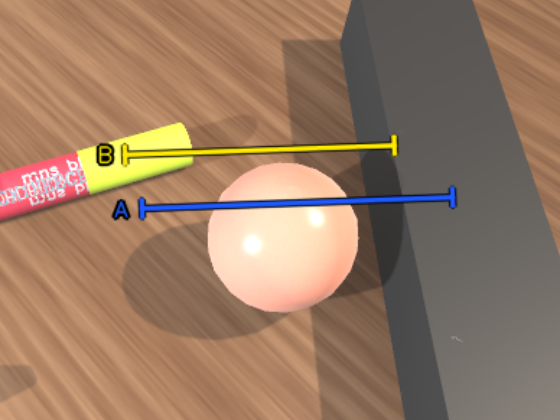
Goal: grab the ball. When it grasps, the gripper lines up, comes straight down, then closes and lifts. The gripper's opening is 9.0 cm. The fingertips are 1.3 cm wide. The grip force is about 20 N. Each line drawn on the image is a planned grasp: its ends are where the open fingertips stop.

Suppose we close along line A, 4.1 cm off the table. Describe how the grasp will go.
It slips out of the fingers as they lift.
